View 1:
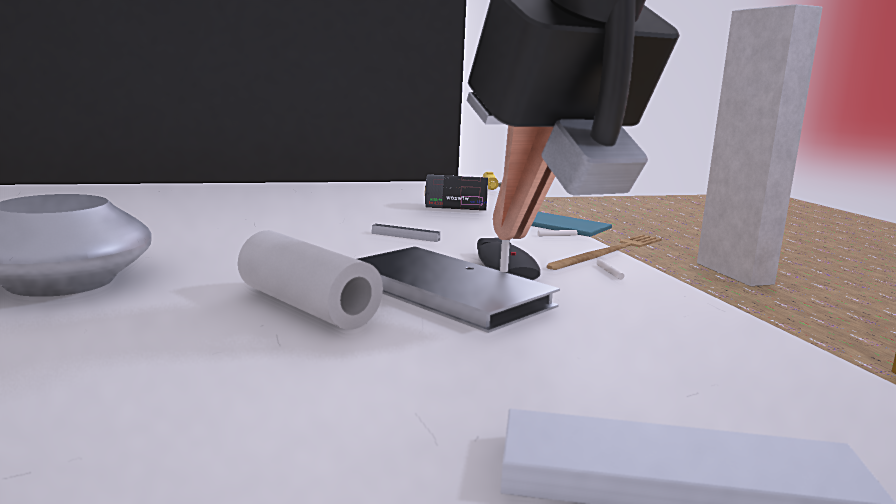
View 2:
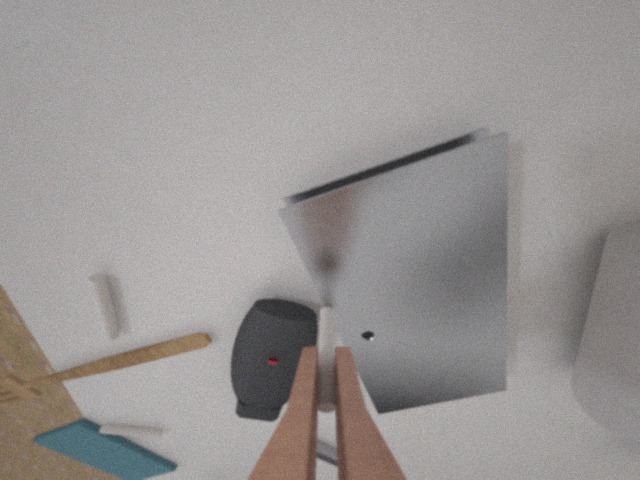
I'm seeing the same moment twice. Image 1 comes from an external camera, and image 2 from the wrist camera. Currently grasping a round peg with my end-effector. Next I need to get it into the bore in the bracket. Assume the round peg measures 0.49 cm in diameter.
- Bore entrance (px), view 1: (469, 268)
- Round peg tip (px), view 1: (503, 271)
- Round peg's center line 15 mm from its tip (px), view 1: (505, 248)
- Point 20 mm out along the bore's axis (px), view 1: (471, 238)
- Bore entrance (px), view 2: (367, 336)
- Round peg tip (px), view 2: (326, 311)
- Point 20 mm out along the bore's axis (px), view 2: (375, 383)
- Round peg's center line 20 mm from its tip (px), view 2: (326, 358)
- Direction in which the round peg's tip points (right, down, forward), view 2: [-0.01, -0.51, 0.86]
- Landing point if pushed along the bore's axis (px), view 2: (326, 310)
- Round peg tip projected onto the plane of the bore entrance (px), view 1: (503, 271)

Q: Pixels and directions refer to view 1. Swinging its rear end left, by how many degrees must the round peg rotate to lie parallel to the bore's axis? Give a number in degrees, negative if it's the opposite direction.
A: 0

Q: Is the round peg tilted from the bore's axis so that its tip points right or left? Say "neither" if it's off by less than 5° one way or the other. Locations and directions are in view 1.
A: neither

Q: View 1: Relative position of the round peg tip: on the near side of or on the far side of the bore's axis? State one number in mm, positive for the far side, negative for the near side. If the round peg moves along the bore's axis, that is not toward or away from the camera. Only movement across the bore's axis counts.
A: -3.7
